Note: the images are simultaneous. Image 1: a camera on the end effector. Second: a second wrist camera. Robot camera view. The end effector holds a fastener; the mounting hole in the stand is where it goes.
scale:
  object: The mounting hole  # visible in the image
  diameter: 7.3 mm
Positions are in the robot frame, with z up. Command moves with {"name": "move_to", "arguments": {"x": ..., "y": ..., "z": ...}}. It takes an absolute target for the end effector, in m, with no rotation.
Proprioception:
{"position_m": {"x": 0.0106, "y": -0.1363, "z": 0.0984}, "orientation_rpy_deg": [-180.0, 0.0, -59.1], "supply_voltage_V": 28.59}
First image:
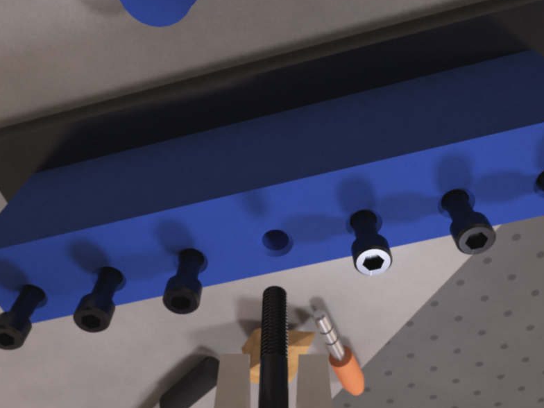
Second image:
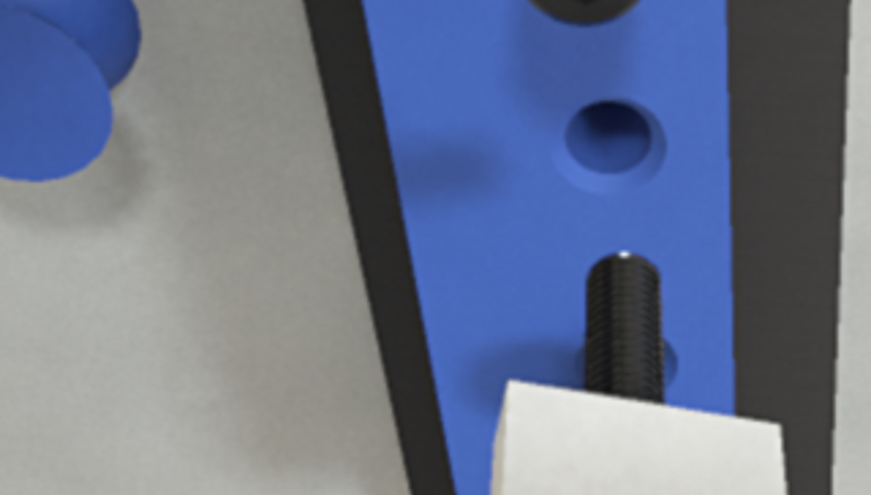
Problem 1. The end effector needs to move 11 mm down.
{"name": "move_to", "arguments": {"x": 0.0106, "y": -0.1363, "z": 0.0874}}
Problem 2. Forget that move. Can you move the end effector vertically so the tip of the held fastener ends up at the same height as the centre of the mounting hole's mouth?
{"name": "move_to", "arguments": {"x": 0.0106, "y": -0.1363, "z": 0.0810}}
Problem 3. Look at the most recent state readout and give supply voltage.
28.59 V
